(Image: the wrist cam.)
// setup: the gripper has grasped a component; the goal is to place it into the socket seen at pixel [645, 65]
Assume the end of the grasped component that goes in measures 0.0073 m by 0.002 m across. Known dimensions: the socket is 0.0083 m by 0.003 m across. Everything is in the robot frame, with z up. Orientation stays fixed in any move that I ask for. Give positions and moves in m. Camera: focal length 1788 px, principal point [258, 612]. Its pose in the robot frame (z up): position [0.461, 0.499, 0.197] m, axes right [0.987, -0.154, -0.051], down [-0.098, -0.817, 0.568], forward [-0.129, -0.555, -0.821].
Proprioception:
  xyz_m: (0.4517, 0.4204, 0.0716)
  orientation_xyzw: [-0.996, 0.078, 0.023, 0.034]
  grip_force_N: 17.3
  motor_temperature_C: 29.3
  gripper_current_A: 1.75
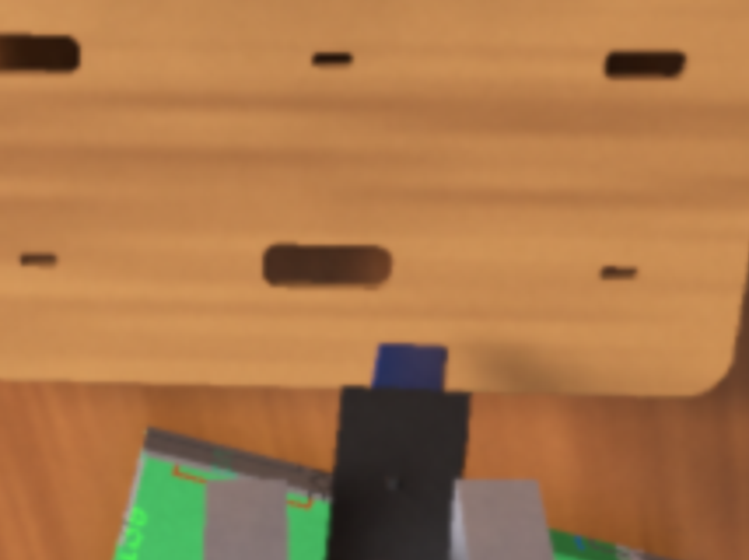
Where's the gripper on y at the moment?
0.4204 m
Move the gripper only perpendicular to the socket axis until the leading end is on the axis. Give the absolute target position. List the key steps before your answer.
Now at (0.4517, 0.4204, 0.0716)
Move by (0.0261, 0.0225, 0.0000)
x: 0.4517 + 0.0261 = 0.4778
y: 0.4204 + 0.0225 = 0.4429
z: 0.0716 + 0.0000 = 0.0716
=> (0.4778, 0.4429, 0.0716)
